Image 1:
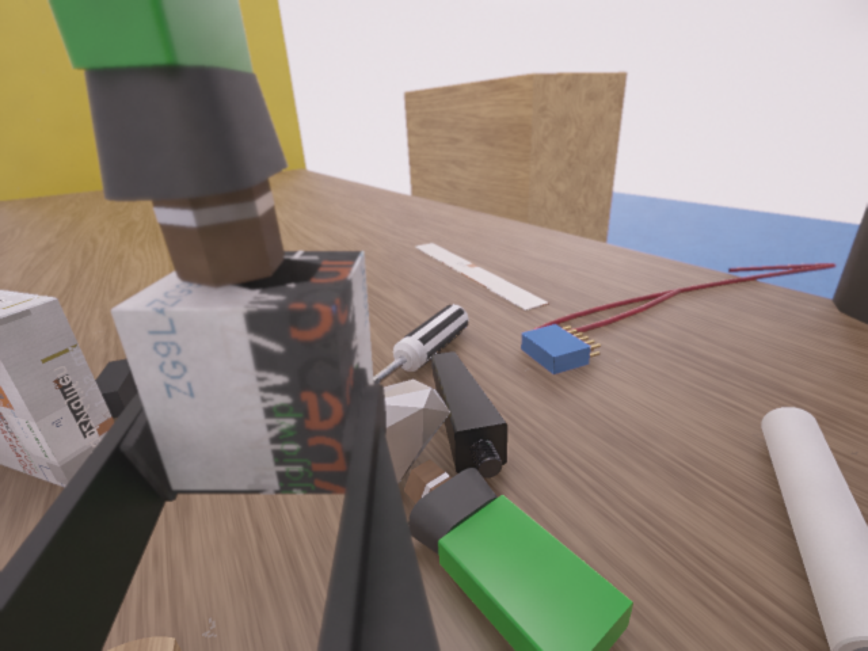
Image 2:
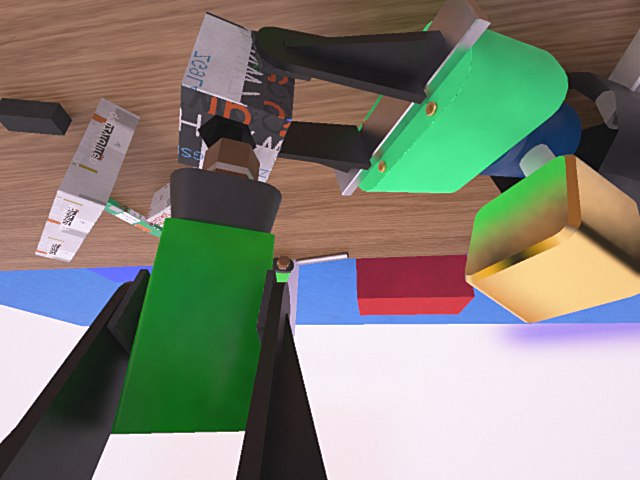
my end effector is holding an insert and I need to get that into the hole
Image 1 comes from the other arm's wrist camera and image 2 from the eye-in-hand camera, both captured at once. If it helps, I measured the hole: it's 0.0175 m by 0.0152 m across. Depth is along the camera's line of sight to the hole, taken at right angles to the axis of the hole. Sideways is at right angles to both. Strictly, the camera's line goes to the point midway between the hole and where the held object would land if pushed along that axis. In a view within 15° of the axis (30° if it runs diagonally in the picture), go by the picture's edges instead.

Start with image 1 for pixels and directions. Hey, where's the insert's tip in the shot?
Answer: (235, 270)
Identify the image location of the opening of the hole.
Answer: (272, 272)
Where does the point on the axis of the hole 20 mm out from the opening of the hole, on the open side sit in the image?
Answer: (250, 145)
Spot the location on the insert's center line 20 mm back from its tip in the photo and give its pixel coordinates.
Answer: (199, 136)
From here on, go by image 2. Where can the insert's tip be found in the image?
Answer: (233, 155)
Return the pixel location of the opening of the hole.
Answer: (227, 138)
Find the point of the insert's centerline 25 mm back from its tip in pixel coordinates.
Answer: (222, 226)
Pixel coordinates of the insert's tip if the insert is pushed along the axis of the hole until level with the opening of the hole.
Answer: (234, 152)
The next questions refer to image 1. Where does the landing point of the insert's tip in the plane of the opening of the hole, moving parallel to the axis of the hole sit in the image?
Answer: (236, 277)
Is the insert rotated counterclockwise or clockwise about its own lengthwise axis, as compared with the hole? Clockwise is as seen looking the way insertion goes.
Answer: Counterclockwise
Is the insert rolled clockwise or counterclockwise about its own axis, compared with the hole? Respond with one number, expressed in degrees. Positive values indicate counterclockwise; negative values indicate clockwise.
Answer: 3
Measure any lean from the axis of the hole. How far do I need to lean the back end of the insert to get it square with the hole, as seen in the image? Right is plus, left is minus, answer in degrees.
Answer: 3°
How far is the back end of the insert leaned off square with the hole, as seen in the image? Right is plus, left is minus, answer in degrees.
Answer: -3°
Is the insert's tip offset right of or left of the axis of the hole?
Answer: Left
